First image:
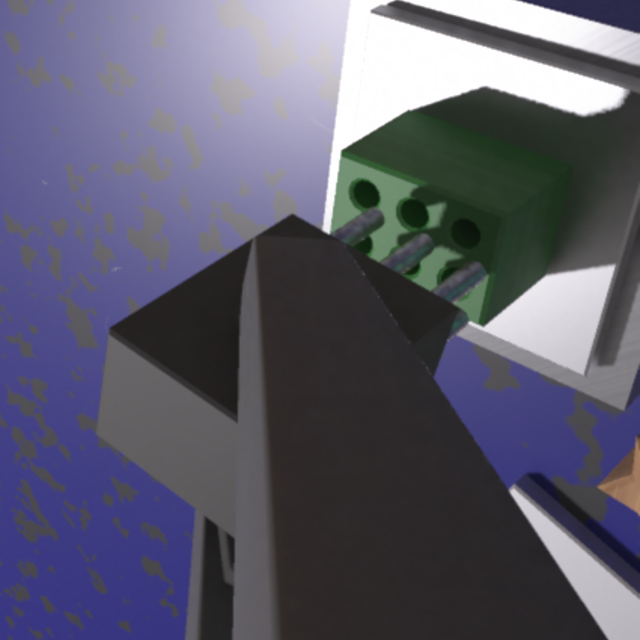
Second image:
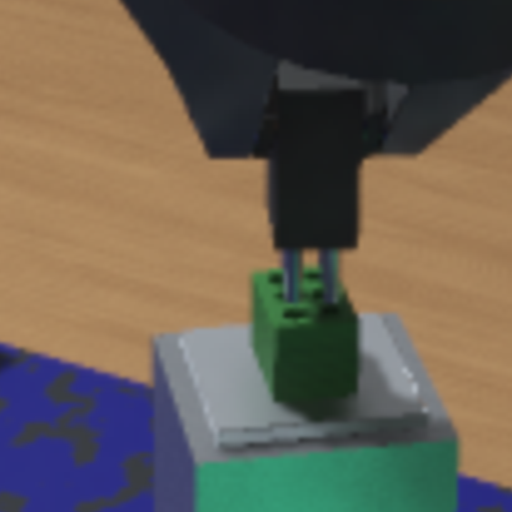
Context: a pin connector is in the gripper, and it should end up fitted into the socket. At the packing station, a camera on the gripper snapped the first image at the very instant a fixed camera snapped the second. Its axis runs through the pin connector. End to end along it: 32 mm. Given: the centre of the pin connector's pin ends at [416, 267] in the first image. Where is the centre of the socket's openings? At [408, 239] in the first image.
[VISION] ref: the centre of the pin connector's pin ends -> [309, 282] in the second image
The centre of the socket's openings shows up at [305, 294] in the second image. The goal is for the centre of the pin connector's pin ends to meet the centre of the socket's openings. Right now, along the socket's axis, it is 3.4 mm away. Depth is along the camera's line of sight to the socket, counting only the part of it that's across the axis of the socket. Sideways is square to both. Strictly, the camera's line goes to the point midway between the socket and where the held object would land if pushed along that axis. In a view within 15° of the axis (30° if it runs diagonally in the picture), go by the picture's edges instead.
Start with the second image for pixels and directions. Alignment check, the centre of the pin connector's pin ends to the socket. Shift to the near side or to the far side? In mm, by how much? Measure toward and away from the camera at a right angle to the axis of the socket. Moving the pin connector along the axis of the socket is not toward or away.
2.9 mm to the far side
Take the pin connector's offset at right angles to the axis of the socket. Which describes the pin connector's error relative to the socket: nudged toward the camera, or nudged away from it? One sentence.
It's nudged toward the camera.
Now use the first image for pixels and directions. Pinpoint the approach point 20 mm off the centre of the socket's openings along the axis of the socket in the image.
[275, 333]
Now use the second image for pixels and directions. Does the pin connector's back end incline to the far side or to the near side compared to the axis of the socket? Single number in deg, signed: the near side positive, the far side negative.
0
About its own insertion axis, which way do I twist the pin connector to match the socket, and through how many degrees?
Counterclockwise, through 7 degrees.
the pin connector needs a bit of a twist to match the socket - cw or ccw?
ccw
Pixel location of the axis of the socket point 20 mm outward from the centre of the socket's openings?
[308, 162]
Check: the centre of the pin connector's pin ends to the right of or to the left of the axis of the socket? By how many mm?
0.5 mm right
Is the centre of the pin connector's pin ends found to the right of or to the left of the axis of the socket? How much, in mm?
0.5 mm right
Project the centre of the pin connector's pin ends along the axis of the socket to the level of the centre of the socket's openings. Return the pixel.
[308, 304]
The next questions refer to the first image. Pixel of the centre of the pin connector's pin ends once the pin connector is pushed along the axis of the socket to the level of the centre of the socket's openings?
[437, 252]
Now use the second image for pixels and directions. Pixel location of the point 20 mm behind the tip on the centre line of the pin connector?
[312, 148]
